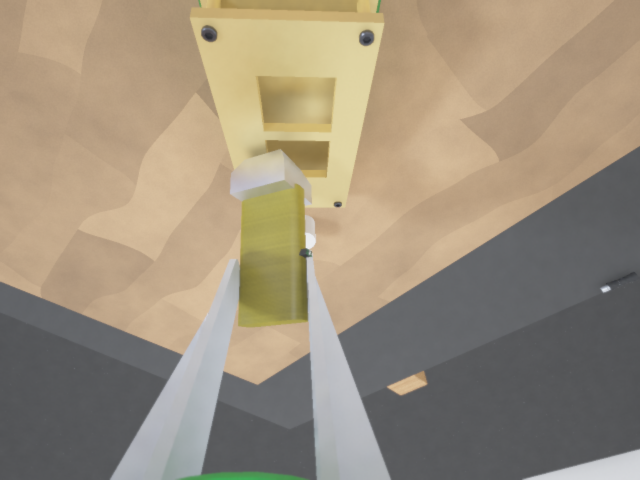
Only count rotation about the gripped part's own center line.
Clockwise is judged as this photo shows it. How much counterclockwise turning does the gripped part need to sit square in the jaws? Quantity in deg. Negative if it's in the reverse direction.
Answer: -26
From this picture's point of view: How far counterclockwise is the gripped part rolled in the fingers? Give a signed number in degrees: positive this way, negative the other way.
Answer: 26
